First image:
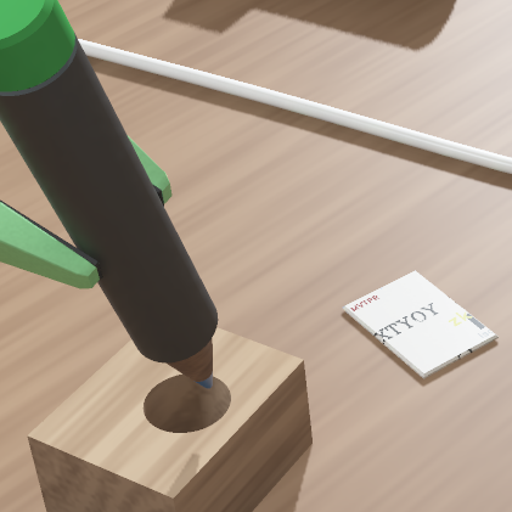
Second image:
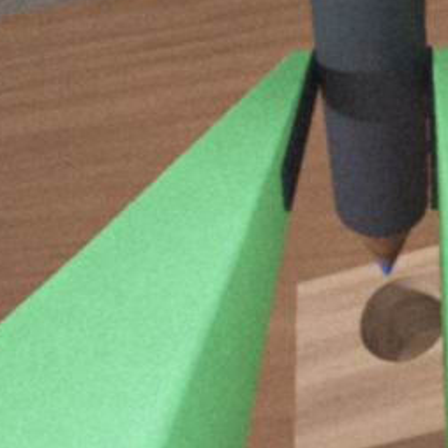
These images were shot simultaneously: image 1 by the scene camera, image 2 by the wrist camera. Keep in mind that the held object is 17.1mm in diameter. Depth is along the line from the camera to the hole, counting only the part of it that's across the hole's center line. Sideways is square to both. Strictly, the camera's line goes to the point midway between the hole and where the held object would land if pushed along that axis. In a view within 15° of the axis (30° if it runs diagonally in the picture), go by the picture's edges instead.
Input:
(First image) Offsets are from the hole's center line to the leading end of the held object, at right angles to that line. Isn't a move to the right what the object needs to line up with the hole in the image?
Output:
No
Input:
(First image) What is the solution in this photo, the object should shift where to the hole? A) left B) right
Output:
A
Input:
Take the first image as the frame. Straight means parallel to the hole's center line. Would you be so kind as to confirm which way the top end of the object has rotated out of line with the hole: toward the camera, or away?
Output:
Toward
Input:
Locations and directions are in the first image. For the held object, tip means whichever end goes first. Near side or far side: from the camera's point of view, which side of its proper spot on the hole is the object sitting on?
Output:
Near side
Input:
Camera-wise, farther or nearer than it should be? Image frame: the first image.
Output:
Nearer
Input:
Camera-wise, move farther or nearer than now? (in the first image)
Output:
Farther
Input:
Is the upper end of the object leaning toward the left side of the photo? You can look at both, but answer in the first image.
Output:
Yes
